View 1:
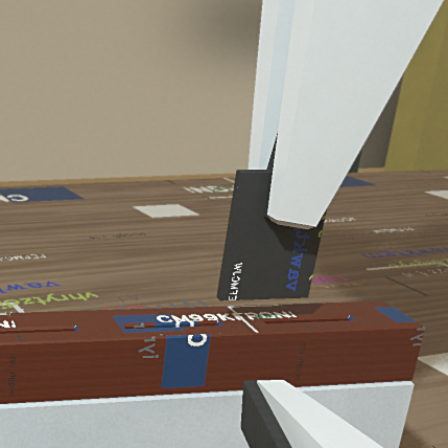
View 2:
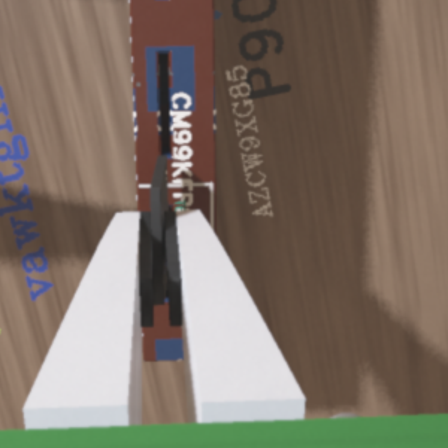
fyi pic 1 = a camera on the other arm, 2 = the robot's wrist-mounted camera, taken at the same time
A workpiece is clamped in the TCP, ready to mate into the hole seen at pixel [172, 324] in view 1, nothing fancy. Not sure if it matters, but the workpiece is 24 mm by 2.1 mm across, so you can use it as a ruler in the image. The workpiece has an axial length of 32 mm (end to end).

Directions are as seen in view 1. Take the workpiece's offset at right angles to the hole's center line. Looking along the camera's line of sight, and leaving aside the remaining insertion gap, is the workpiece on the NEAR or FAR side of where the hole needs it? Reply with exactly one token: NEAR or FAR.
FAR

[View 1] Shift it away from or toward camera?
Toward

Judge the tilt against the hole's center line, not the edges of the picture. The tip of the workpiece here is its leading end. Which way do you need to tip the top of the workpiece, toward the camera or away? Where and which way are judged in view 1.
away

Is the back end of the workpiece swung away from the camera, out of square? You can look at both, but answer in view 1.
No

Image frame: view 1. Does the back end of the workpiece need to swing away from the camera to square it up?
Yes

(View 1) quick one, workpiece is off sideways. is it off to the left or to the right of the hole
to the right
